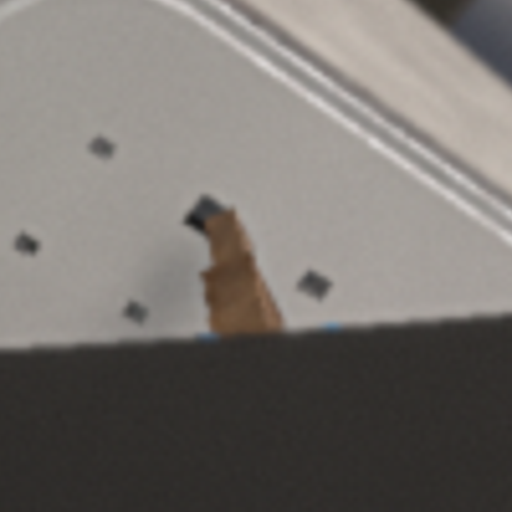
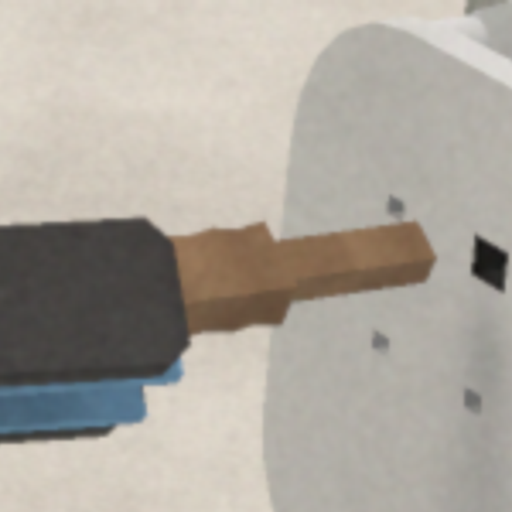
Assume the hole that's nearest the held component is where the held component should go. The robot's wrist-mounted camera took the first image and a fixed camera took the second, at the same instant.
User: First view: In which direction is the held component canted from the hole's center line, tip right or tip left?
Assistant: Right

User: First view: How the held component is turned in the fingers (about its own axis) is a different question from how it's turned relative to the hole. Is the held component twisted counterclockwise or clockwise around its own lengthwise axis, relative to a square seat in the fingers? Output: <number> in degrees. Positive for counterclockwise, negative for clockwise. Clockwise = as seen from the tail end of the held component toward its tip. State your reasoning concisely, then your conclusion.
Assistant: Across its tip, its midline runs from (213, 237) to (242, 224)
Square in the fingers, that would run from (212, 232) to (244, 229)
So it's rolled about 20° counterclockwise
Final answer: 20

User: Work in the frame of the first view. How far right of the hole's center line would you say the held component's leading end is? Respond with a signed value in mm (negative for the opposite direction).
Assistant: 0.9

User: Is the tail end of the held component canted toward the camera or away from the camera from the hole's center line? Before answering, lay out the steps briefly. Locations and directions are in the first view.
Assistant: If it were straight, the held component would be seen about 29° from end-on
It's seen about 24° from end-on
Its tail end leans 29 - 24 = 5° toward the camera, so its tip points away from the camera
Final answer: Toward

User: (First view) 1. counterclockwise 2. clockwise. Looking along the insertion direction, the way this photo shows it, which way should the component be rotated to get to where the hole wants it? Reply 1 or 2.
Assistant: 1

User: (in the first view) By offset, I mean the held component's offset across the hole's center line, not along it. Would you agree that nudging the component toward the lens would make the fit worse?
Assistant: Yes

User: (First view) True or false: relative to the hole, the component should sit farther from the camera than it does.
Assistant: True

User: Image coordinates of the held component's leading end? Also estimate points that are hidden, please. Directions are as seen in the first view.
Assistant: (228, 230)

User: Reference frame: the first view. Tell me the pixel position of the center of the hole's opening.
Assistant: (211, 219)

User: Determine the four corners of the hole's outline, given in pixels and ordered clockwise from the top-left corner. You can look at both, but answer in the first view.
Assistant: (204, 193), (241, 217), (218, 245), (181, 221)

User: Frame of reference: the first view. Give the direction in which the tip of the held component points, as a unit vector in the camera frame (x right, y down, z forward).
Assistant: [-0.18, -0.33, 0.93]

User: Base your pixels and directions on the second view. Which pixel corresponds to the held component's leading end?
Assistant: (422, 251)

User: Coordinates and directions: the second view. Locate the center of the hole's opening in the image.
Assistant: (489, 263)

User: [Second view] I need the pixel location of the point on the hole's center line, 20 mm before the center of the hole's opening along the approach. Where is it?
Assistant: (264, 303)

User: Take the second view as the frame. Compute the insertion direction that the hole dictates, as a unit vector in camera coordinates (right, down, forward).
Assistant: [0.87, -0.21, 0.46]

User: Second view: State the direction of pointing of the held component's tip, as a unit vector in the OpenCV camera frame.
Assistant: [0.92, -0.18, 0.36]

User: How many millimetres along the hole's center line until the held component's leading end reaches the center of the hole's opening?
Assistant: 5.7 mm

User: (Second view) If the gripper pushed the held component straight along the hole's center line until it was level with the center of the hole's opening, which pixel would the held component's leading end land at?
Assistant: (485, 240)

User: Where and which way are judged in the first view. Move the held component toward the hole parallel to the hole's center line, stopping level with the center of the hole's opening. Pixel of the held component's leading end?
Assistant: (215, 201)

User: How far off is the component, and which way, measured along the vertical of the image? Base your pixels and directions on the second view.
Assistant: 1.7 mm toward the top

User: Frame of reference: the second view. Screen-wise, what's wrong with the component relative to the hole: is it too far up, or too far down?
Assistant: It's too far up on the screen.
